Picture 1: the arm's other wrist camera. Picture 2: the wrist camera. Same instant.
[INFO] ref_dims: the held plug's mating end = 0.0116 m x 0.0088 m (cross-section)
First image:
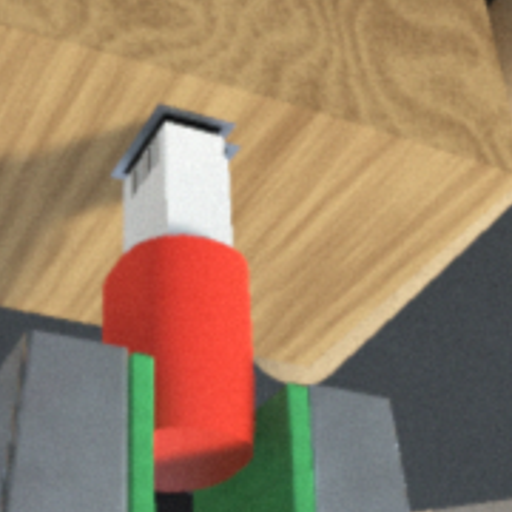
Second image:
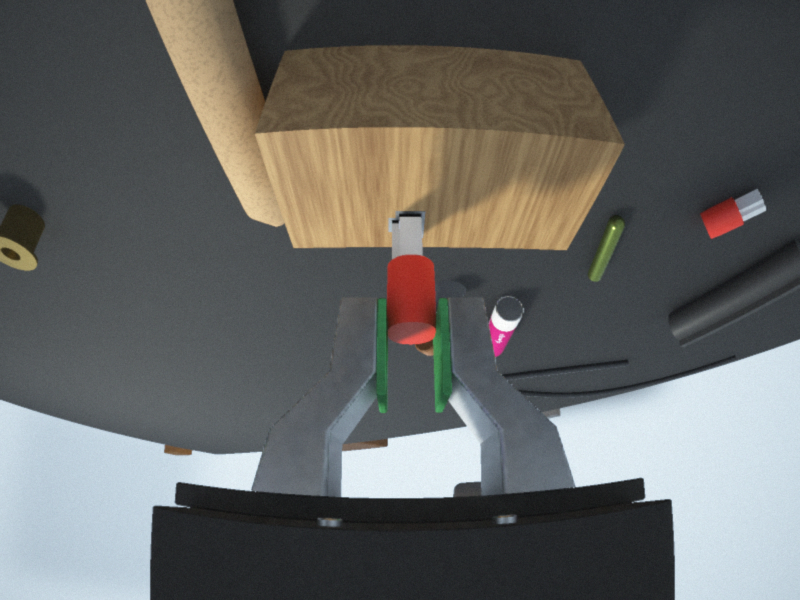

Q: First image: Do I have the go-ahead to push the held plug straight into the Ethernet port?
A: Yes. It's lined up and straight, so push it straight in.
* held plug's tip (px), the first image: (172, 158)
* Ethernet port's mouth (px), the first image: (171, 150)
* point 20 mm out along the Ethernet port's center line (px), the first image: (174, 307)
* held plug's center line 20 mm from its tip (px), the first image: (175, 317)
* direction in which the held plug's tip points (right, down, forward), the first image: [0.00, -0.90, 0.44]
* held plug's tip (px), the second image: (409, 227)
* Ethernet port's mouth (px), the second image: (409, 225)
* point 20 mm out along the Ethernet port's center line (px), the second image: (410, 280)
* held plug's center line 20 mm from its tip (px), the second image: (410, 283)
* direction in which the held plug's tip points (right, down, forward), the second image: [0.00, -0.90, 0.44]
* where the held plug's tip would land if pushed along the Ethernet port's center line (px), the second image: (409, 225)
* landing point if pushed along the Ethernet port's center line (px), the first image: (171, 150)
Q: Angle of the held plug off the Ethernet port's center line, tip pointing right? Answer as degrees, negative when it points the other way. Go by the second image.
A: 0
